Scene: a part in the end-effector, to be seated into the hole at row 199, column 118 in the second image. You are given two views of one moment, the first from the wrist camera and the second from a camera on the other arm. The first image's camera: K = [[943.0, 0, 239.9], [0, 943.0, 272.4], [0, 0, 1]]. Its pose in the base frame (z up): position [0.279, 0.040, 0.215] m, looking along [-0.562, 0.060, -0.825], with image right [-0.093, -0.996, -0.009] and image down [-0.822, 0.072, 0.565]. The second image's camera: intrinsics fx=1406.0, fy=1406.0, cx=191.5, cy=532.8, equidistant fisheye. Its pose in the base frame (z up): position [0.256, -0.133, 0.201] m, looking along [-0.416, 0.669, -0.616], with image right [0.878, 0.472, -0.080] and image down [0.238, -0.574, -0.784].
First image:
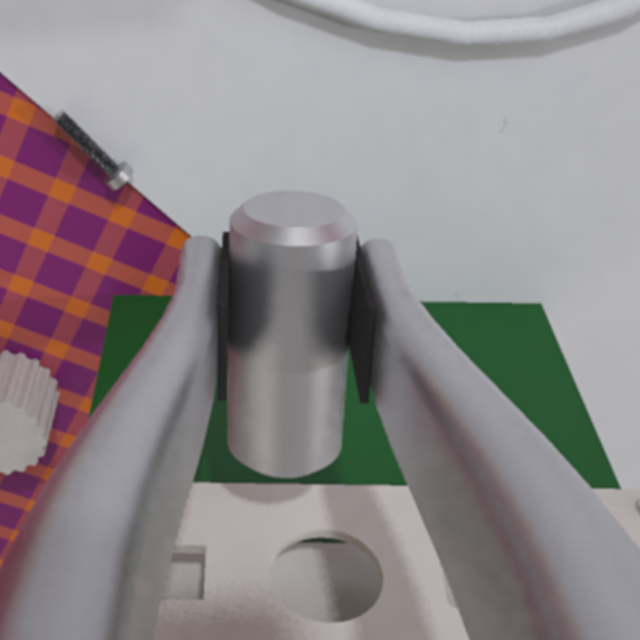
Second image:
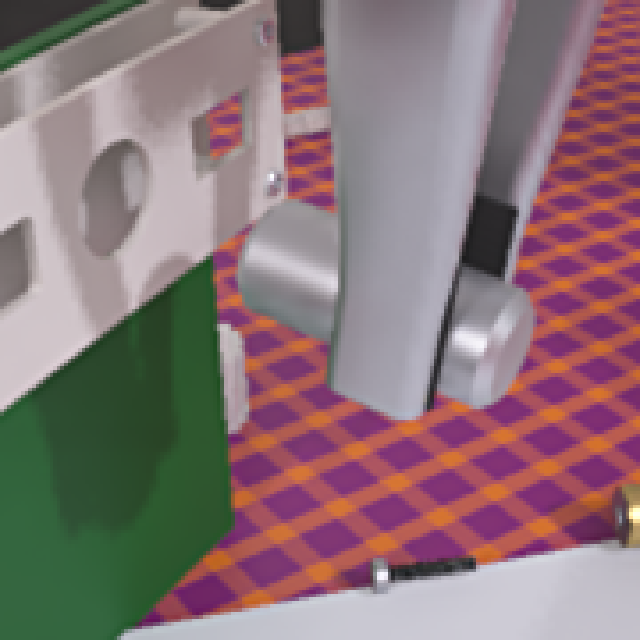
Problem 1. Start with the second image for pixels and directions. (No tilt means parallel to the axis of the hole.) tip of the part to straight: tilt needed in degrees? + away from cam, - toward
+5°

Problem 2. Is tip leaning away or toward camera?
toward

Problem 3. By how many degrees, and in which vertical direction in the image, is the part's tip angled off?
8° up

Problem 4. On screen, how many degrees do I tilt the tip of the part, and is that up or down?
8°, down

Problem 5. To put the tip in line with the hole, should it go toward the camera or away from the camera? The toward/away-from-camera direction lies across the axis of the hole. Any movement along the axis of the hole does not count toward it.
toward

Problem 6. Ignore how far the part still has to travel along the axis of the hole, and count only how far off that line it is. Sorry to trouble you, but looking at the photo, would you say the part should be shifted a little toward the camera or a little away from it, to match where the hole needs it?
toward
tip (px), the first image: [283, 450]
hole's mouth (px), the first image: [326, 573]
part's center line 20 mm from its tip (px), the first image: [288, 346]
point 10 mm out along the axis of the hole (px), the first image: [330, 535]
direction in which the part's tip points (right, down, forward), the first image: [-0.01, 0.91, 0.42]
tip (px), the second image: [263, 251]
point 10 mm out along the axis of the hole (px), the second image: [169, 210]
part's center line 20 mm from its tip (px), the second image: [373, 296]
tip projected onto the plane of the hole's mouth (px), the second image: [152, 225]
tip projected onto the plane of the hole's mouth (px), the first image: [279, 535]
